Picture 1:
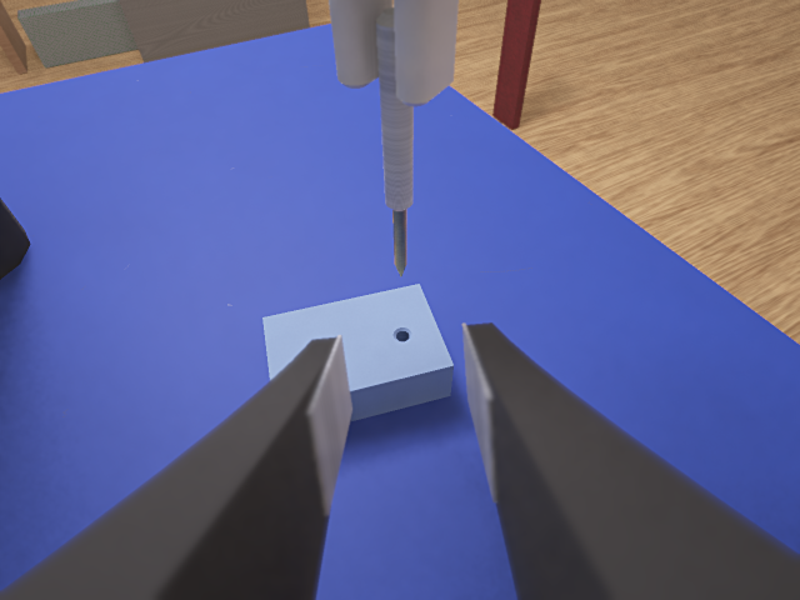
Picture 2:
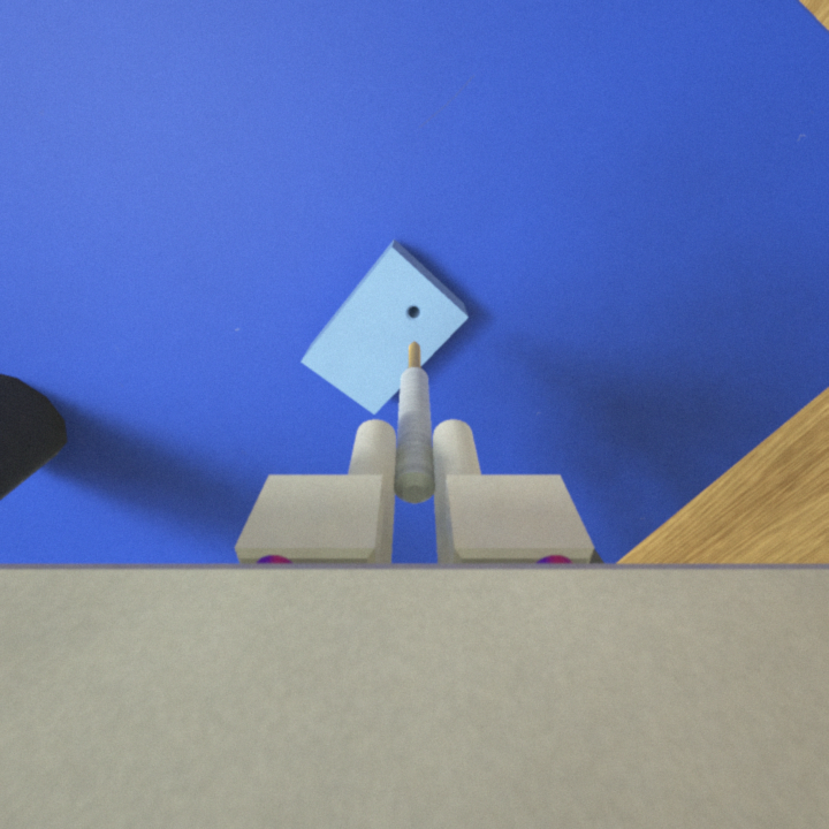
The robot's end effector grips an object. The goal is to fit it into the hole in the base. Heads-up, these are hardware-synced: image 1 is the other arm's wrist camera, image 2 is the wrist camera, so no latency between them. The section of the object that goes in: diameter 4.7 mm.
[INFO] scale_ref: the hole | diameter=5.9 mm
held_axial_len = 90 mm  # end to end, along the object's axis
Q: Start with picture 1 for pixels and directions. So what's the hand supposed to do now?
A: It's lined up and straight, so push it straight in.

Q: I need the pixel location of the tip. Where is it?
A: [401, 276]

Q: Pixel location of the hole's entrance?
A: [402, 334]

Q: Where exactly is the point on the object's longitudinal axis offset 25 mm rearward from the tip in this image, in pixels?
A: [399, 224]

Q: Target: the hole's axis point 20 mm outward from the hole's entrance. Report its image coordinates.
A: [401, 304]

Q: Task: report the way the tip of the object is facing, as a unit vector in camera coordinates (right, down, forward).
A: [0.02, 0.66, 0.75]

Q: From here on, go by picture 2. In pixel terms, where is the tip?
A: [414, 341]

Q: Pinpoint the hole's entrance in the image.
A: [414, 313]

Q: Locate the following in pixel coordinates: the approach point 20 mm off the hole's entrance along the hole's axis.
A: [414, 326]

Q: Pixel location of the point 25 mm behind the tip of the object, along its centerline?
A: [414, 367]

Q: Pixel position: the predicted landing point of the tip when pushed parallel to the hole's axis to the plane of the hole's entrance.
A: [414, 313]

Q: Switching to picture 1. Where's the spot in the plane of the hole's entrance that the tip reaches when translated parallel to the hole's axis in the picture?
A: [402, 335]
